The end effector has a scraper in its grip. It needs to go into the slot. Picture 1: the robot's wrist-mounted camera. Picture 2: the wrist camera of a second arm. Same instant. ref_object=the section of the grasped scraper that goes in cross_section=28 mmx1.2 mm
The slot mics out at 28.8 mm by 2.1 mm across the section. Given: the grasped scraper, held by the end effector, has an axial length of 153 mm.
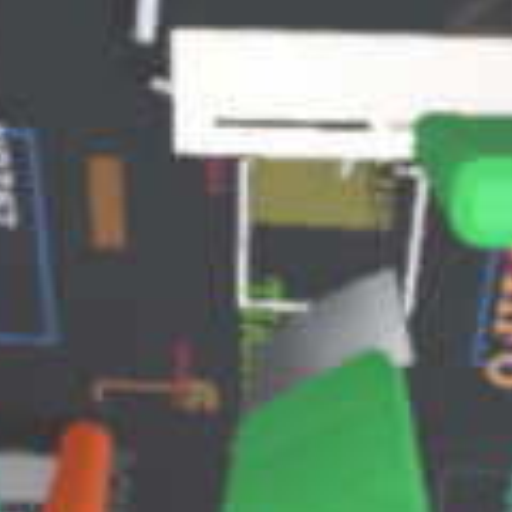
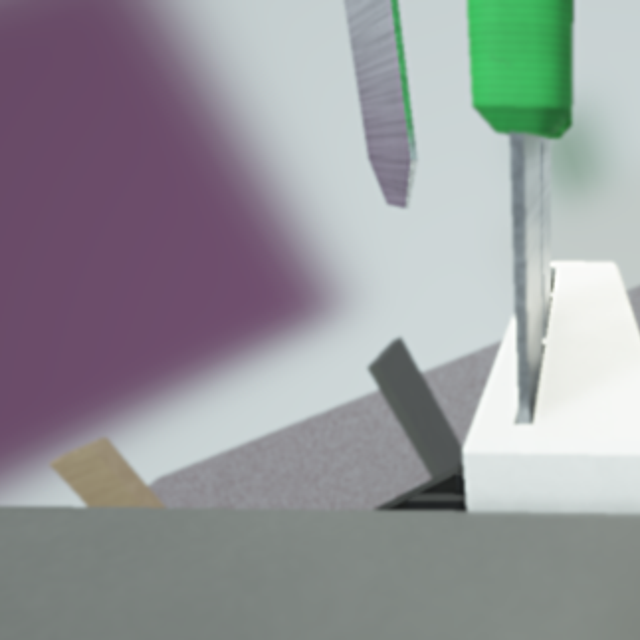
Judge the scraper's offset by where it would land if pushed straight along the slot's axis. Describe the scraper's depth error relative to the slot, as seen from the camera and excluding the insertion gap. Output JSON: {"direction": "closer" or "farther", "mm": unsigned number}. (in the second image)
{"direction": "closer", "mm": 2.0}
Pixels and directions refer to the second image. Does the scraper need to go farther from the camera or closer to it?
Farther from the camera, by 2.0 mm.
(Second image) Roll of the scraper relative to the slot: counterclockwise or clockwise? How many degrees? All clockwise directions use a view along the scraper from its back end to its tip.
counterclockwise, 31°
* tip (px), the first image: (323, 301)
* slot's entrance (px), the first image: (293, 124)
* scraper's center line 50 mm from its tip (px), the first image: (322, 377)
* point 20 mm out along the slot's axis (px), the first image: (290, 132)
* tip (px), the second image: (397, 206)
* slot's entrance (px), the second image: (550, 278)
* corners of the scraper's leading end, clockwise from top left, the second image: (386, 204), (389, 204), (408, 208), (405, 209)
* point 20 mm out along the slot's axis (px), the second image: (550, 172)
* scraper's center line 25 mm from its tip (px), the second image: (375, 48)
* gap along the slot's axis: 13.8 mm
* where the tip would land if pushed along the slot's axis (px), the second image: (405, 281)
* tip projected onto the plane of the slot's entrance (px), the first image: (324, 287)
